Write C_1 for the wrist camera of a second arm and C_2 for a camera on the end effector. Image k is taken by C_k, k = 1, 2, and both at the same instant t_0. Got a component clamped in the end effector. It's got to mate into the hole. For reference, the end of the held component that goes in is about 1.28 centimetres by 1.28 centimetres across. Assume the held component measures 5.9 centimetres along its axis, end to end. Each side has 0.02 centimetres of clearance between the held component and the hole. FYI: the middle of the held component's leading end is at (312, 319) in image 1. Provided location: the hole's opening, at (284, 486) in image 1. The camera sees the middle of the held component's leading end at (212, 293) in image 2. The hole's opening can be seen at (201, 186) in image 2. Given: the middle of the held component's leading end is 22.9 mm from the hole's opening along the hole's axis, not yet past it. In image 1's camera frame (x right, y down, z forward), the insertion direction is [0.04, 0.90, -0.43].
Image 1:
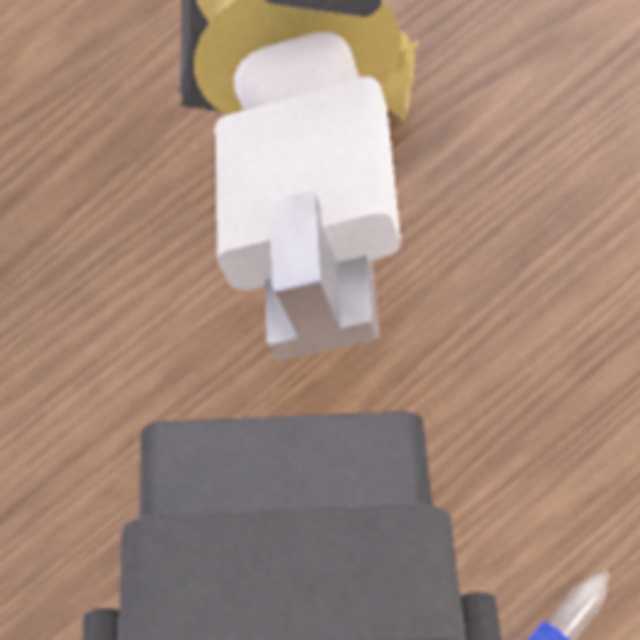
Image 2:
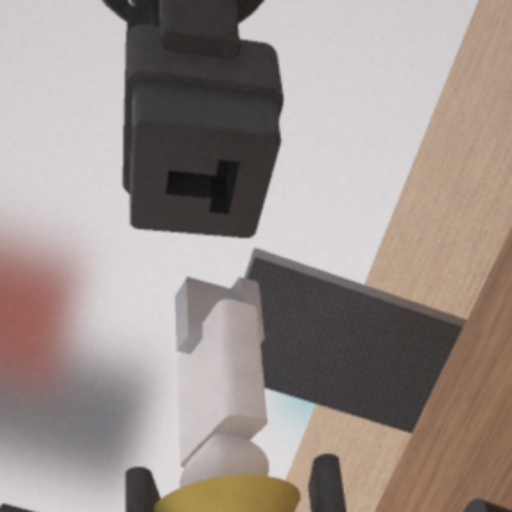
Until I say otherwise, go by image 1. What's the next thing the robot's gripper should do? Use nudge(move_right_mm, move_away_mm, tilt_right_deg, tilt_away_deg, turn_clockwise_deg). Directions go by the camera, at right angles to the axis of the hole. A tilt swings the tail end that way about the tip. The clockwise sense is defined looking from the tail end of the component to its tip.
nudge(-4.0, -1.7, 0, 0, -16)

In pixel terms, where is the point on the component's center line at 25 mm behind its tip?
(303, 158)

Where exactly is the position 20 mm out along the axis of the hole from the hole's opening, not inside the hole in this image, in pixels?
(278, 332)

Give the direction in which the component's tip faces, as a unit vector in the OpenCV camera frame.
[0.04, 0.90, -0.43]

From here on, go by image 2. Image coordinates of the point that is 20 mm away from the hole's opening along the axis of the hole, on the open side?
(205, 266)

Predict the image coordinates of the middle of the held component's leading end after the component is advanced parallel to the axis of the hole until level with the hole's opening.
(206, 202)

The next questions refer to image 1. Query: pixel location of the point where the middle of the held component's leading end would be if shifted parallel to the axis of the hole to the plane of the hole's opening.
(323, 492)
